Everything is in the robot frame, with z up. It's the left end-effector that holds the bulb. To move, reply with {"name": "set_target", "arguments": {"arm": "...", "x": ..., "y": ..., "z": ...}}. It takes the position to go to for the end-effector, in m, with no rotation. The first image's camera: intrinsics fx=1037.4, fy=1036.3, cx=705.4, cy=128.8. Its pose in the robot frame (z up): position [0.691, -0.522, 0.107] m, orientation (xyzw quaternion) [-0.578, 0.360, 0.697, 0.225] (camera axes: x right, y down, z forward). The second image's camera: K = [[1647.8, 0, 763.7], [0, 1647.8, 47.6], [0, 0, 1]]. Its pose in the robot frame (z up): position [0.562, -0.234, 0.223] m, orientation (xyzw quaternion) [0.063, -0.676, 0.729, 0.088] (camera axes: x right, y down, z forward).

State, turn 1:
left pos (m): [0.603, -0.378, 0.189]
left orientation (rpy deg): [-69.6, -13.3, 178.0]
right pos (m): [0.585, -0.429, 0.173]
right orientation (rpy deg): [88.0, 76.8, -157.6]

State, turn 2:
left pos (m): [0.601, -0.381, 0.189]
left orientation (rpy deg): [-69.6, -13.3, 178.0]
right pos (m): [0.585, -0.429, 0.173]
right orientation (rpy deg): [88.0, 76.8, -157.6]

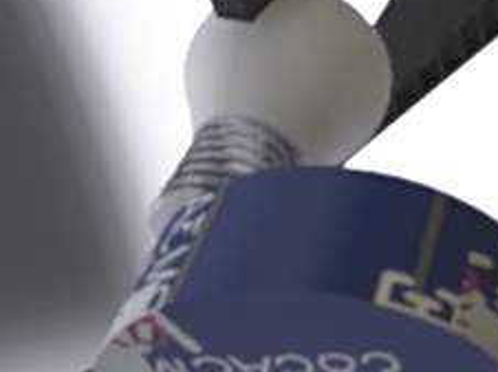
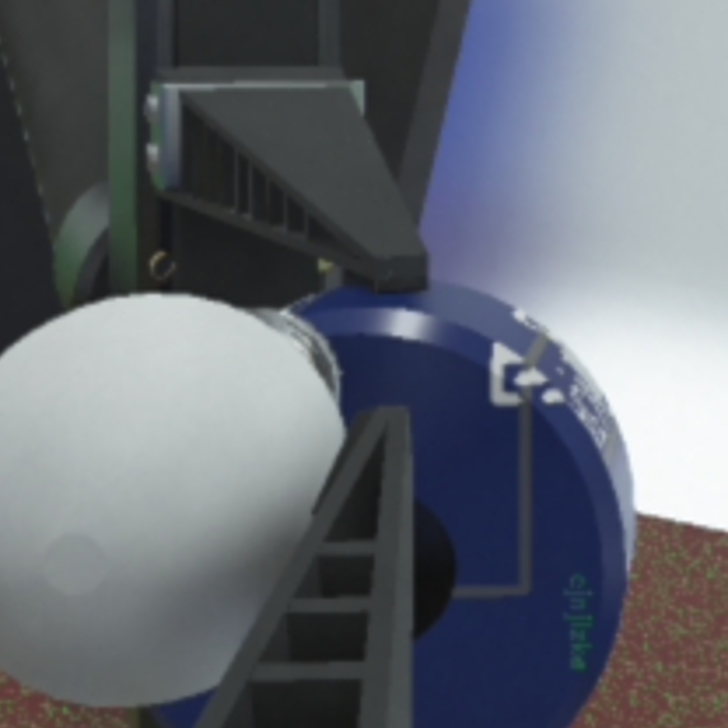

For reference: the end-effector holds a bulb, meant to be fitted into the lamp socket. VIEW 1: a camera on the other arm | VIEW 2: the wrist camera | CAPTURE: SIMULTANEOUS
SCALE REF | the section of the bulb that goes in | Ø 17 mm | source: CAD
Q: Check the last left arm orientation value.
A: [-69.6, -13.3, 178.0]
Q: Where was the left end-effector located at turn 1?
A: [0.603, -0.378, 0.189]
